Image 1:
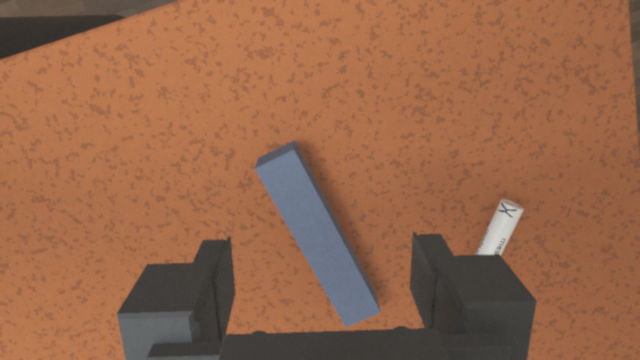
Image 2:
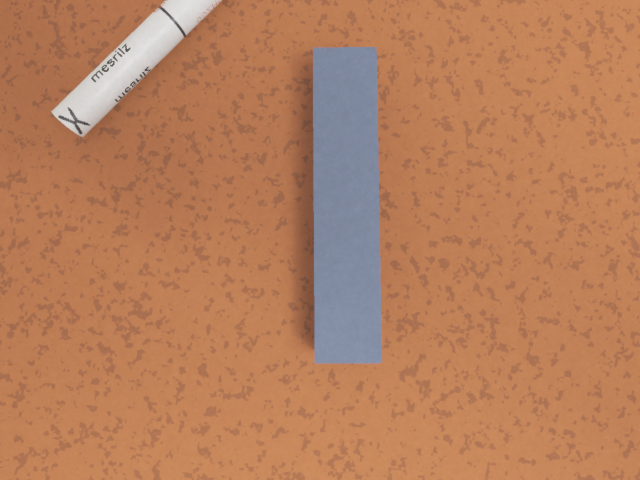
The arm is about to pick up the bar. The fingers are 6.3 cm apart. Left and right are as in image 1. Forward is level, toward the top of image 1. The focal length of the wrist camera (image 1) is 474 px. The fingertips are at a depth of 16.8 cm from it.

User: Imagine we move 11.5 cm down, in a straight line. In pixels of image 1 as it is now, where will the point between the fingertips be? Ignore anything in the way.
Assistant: (315, 164)

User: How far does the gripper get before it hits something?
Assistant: All the way
